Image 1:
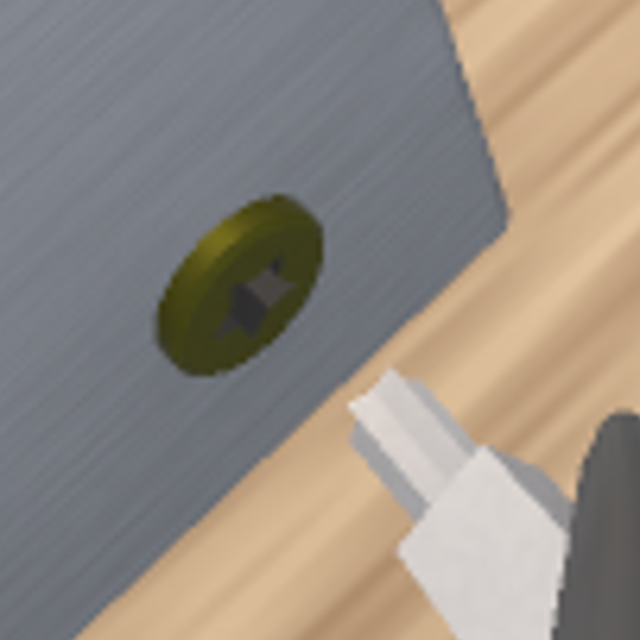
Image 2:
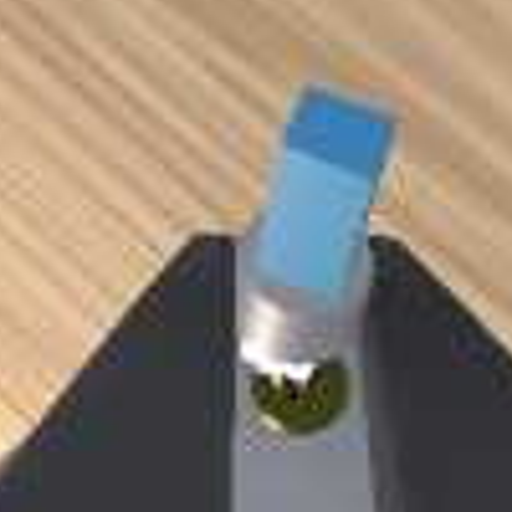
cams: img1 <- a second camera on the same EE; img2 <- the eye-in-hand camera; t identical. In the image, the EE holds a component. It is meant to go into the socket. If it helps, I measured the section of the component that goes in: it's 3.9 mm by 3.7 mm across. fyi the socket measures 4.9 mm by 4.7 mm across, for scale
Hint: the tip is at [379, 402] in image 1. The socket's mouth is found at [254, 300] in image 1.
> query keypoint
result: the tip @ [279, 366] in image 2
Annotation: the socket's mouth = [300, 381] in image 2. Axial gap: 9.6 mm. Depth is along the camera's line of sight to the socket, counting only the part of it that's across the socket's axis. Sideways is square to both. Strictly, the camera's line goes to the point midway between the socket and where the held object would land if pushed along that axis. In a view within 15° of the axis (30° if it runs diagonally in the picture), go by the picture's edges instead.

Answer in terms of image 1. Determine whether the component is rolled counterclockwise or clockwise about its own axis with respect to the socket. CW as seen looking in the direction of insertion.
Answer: Counterclockwise

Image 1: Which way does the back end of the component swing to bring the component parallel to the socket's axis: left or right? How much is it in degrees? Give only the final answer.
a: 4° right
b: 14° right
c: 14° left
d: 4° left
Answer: a

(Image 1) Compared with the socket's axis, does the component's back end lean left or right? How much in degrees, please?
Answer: Left, 4°

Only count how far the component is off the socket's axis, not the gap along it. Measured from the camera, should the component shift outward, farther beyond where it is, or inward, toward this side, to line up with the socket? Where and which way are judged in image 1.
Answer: Outward

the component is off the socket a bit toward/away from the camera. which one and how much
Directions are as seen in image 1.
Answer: toward, 3.5 mm
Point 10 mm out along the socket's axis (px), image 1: [399, 445]
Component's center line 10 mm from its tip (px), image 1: [518, 568]
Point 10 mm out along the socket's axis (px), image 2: [307, 337]
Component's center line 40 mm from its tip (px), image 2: [324, 191]
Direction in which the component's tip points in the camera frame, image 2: [-0.04, 0.46, 0.89]
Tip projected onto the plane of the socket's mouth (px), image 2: [273, 407]
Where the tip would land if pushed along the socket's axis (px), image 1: [238, 261]

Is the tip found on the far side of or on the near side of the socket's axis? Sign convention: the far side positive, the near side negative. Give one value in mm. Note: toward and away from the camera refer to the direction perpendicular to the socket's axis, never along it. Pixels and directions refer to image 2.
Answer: -2.9

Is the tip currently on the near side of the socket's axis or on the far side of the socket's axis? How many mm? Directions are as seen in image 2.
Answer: Near side, 2.9 mm

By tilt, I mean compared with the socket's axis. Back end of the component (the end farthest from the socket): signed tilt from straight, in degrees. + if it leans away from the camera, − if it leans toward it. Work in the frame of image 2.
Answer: -5°

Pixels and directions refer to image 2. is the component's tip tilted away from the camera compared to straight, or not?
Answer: yes
